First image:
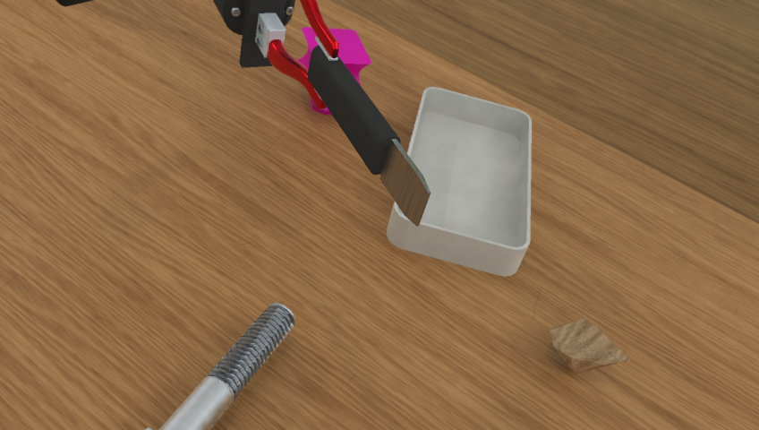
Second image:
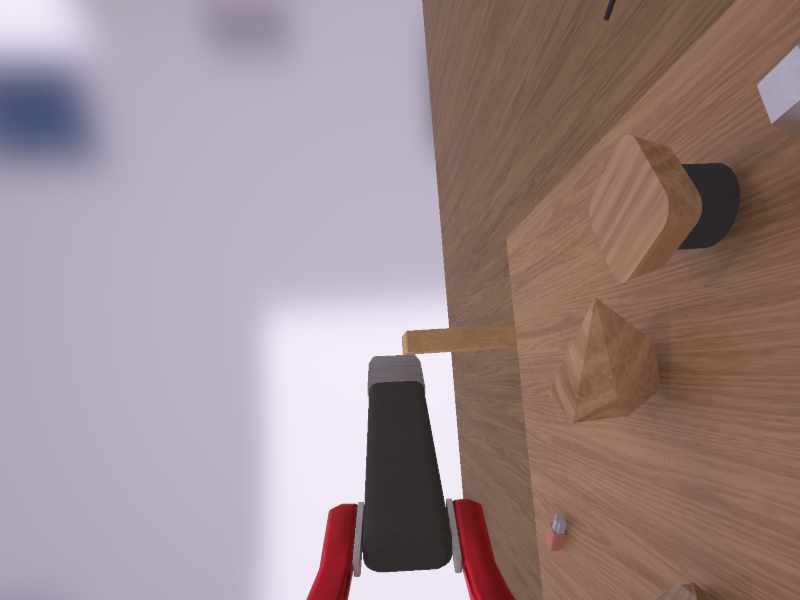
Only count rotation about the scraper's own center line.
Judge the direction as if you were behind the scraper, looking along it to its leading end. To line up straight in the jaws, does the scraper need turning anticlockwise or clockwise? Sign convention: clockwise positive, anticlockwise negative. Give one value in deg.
0
